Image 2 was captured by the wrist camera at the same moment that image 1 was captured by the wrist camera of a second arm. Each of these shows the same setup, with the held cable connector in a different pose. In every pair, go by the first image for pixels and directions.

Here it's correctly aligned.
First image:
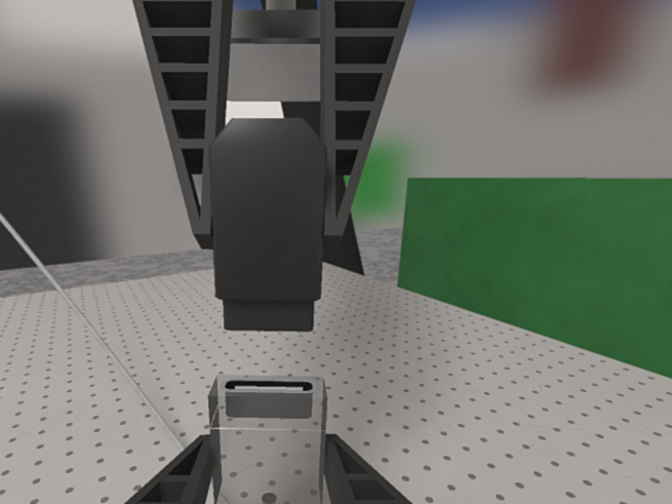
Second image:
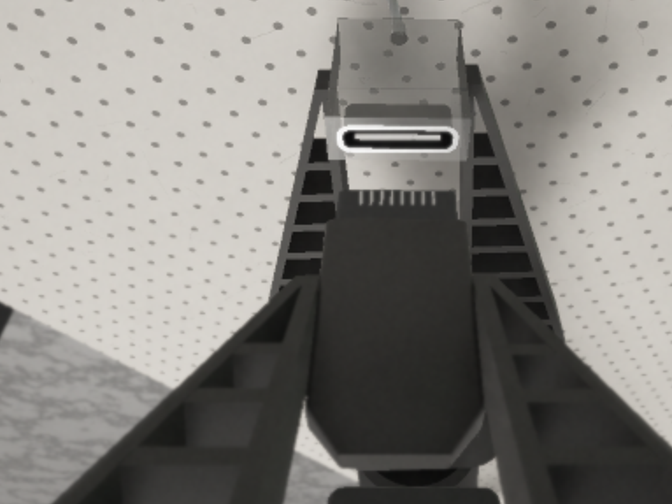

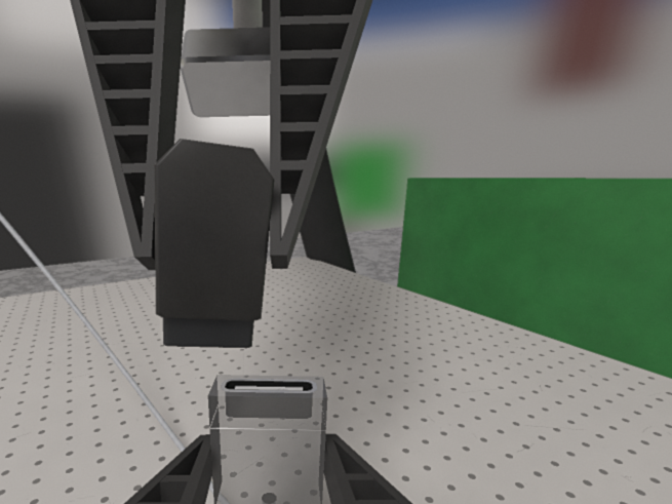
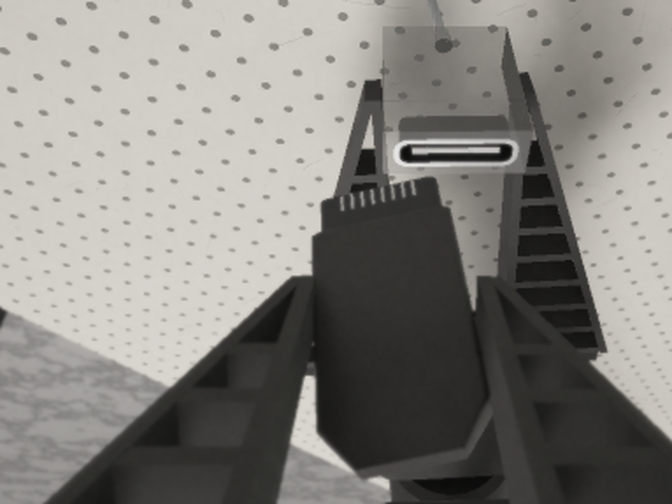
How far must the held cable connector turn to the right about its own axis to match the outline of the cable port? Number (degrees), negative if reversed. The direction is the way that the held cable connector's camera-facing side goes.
-12

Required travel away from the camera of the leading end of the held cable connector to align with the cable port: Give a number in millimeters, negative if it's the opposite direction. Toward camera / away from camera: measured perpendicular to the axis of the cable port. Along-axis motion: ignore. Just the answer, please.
-3.1

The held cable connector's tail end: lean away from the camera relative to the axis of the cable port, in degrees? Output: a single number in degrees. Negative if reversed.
-3

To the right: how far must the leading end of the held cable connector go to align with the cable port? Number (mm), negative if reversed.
+16.3

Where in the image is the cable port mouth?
(268, 385)

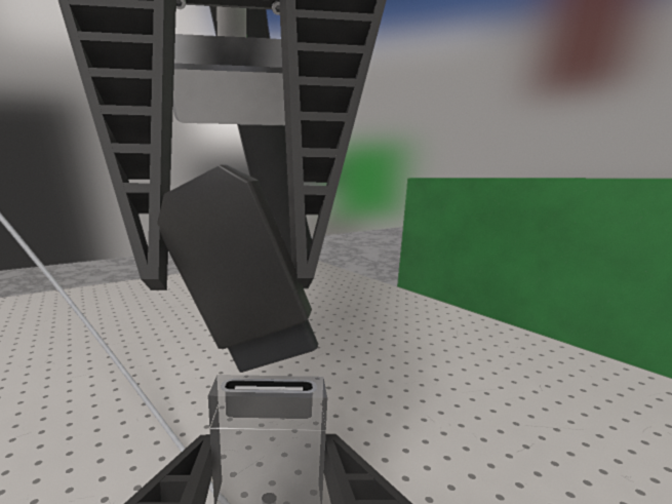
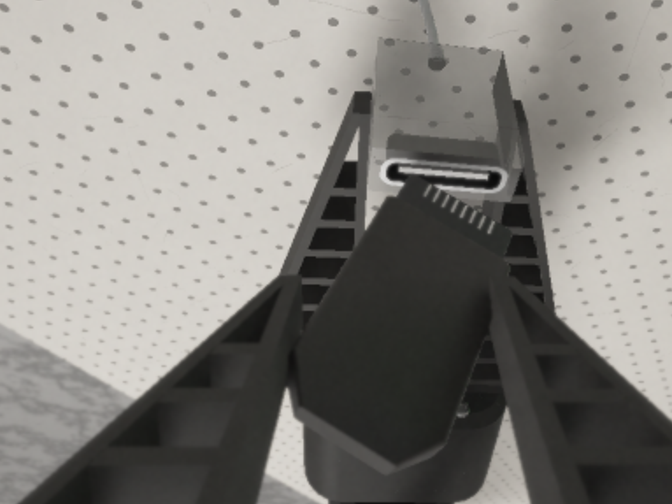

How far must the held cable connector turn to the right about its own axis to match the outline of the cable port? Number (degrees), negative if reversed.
+12

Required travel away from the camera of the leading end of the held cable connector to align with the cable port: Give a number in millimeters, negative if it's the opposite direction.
+0.2

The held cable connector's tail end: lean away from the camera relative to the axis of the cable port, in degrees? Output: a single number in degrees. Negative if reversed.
+1

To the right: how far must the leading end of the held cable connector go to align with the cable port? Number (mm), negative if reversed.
-2.6

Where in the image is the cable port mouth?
(268, 385)
